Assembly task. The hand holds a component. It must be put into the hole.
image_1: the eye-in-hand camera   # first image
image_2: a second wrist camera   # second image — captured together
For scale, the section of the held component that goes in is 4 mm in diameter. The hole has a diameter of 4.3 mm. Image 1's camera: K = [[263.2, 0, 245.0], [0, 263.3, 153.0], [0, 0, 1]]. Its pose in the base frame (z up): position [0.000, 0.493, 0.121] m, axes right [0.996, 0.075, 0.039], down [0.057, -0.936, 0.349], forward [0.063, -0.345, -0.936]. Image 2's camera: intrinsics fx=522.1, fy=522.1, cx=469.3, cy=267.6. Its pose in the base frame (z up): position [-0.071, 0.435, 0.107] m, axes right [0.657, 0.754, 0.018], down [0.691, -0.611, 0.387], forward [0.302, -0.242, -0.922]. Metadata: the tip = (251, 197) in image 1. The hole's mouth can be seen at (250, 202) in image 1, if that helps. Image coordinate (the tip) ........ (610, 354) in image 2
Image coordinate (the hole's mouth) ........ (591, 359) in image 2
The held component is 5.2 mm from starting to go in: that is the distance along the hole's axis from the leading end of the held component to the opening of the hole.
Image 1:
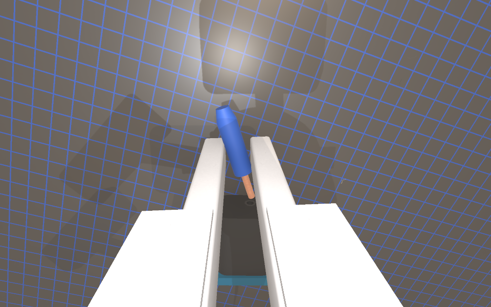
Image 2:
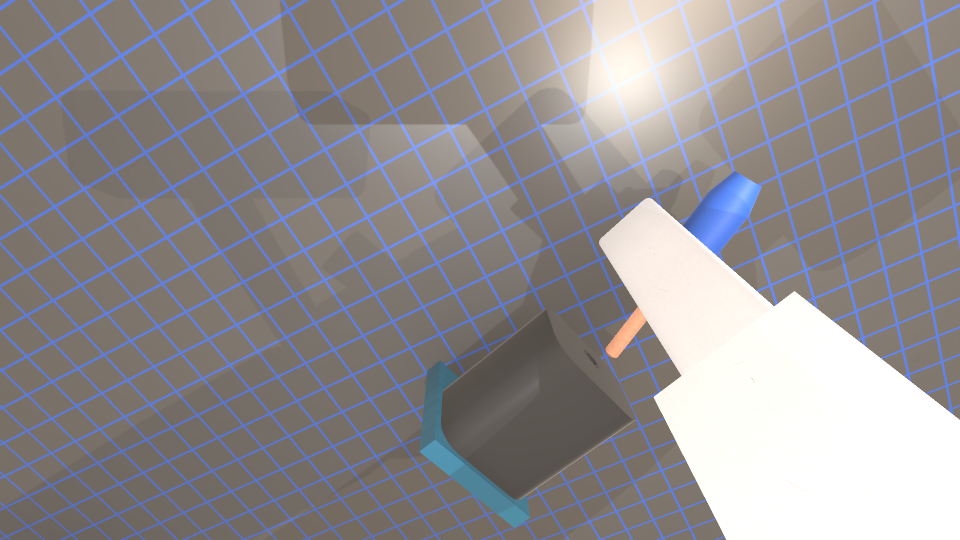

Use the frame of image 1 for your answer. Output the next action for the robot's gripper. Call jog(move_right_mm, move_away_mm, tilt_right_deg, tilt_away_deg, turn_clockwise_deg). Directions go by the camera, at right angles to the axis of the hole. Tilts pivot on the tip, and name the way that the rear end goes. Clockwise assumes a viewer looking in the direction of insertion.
jog(-0.9, 2.4, 18, 5, 0)
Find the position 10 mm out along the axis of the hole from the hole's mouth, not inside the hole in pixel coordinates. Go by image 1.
(251, 188)
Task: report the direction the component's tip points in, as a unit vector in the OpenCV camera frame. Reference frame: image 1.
[0.28, 0.88, 0.39]
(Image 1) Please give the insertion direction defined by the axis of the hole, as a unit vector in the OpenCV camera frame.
[-0.04, 0.94, 0.35]
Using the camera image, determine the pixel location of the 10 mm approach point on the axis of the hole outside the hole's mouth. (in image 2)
(620, 338)
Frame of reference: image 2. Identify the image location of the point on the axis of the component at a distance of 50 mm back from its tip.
(729, 202)
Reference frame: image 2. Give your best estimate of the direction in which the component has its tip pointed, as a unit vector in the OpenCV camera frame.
[-0.47, 0.80, 0.38]
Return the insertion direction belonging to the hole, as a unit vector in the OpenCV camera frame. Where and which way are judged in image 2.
[-0.73, 0.63, 0.25]
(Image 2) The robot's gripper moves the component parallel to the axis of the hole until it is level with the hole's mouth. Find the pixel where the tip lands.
(595, 365)
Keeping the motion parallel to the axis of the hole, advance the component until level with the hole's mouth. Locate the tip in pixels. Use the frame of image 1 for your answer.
(251, 205)
